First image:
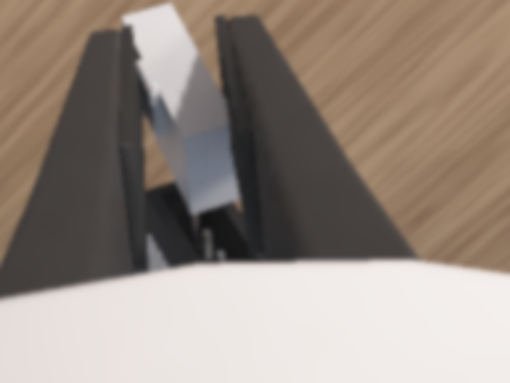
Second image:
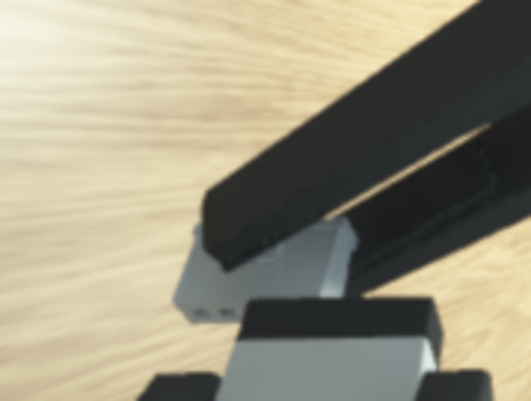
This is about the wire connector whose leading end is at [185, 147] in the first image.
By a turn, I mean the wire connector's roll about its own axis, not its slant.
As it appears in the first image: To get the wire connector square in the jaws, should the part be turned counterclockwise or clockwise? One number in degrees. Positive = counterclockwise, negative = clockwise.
-15

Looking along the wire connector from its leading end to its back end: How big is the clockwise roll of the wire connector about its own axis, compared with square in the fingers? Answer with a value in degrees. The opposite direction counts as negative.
15

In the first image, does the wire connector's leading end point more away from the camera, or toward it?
away

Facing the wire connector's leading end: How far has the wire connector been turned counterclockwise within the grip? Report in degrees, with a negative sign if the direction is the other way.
-15

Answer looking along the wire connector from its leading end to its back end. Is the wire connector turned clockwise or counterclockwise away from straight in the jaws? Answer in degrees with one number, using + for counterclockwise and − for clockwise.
-15
